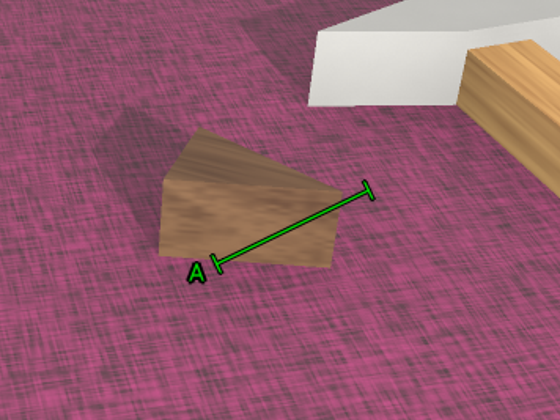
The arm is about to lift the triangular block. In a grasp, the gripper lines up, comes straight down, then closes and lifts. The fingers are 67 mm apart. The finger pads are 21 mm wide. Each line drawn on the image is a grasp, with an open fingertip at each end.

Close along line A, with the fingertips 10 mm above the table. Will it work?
Yes
